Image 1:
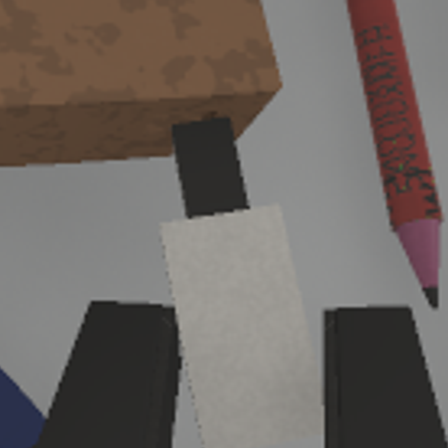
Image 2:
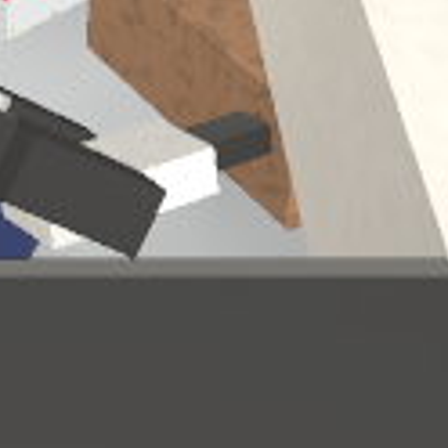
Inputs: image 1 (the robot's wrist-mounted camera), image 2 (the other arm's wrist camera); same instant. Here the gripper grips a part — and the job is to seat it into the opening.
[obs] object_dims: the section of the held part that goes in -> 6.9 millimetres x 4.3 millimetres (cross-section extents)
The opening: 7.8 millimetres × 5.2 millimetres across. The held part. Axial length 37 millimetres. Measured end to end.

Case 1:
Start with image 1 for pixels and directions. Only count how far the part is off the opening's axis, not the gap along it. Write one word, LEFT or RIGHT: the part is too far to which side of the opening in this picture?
RIGHT
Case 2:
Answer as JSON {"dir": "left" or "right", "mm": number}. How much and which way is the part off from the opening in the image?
{"dir": "right", "mm": 2.2}
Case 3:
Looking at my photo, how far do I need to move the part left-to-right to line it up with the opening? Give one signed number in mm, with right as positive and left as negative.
-2.2 mm
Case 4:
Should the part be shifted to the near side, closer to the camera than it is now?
Yes
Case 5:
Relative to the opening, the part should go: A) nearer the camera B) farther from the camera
A
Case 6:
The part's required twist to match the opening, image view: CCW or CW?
CW
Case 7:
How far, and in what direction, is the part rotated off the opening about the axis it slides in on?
16.1 degrees counterclockwise
